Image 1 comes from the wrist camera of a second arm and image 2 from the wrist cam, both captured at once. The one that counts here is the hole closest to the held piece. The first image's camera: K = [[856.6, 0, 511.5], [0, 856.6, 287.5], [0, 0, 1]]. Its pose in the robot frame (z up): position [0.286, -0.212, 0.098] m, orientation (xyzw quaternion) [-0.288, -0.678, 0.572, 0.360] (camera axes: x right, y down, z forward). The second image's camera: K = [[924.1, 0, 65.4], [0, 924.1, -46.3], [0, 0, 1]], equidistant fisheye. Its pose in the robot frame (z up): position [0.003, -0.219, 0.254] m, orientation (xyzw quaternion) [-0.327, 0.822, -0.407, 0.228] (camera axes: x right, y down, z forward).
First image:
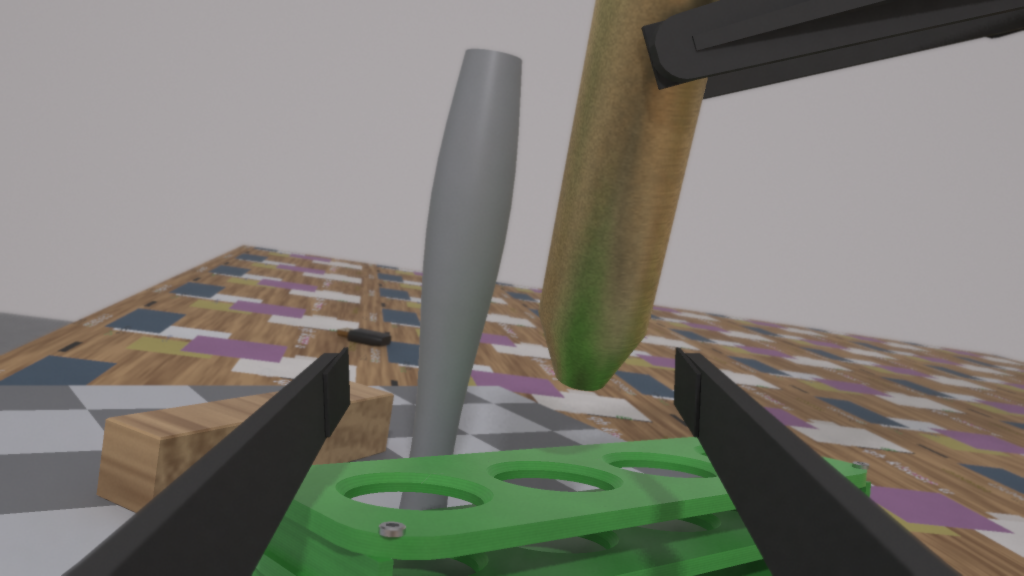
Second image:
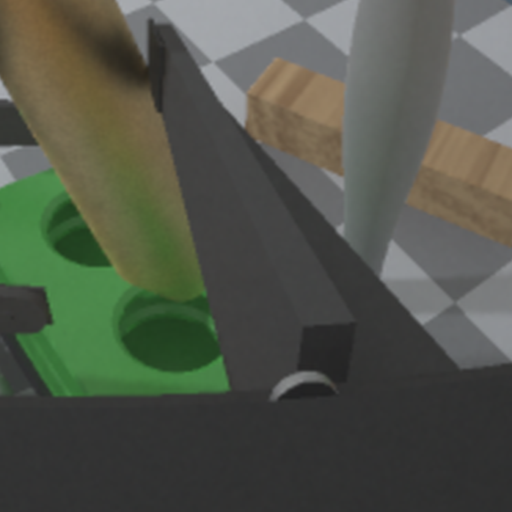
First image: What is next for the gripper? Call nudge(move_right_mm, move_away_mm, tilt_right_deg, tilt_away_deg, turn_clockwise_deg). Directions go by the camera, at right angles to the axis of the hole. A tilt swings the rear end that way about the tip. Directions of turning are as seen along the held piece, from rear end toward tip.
nudge(-4.6, -1.5, -6, 22, 0)
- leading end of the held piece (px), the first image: (580, 378)
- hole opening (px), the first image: (554, 475)
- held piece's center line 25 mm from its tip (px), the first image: (599, 288)
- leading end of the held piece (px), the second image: (186, 279)
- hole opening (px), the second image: (175, 322)
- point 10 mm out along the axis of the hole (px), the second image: (178, 300)
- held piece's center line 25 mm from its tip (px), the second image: (153, 219)
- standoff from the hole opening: 25.1 mm
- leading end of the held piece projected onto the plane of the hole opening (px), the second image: (177, 336)
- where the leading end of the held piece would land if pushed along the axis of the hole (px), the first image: (572, 475)
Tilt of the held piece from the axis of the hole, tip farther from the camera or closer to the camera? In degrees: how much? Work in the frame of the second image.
5° farther
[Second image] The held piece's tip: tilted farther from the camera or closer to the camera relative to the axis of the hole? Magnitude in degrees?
5° farther
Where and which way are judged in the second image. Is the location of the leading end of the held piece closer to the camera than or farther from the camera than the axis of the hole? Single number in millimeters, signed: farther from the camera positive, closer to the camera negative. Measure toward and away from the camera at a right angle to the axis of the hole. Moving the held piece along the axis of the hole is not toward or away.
-4.7
